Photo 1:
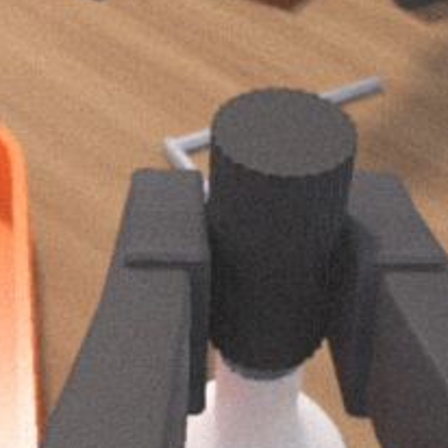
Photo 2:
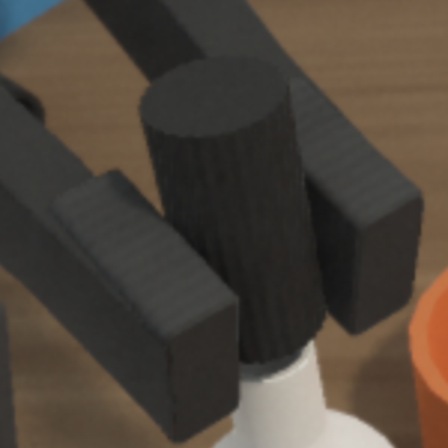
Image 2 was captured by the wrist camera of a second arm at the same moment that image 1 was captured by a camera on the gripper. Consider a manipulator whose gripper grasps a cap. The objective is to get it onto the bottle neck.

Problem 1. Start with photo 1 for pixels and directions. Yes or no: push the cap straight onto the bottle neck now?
Yes. It's lined up and straight, so slide it straight on.

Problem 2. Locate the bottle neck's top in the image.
(261, 346)

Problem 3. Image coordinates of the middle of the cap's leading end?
(263, 321)

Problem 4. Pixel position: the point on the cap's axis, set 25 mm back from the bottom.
(280, 164)

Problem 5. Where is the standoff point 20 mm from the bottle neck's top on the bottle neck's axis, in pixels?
(273, 230)

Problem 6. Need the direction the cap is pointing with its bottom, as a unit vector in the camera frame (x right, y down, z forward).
[-0.01, 0.79, 0.61]

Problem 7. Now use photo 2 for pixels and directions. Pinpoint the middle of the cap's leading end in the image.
(259, 318)

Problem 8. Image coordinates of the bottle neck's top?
(265, 348)

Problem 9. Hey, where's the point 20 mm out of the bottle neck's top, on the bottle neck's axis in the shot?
(236, 209)

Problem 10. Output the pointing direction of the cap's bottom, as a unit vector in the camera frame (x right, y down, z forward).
[0.12, 0.79, 0.60]

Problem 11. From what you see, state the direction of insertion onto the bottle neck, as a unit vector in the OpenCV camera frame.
[0.12, 0.79, 0.60]

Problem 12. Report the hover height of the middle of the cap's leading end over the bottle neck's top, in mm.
5 mm

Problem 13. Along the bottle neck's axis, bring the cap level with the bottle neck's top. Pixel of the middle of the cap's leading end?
(266, 348)

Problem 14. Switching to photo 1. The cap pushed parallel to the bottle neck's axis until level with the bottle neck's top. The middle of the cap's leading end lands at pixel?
(261, 346)

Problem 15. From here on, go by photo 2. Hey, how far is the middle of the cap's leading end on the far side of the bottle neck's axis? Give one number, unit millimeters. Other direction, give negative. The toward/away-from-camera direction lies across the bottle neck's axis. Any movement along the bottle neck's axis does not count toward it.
0
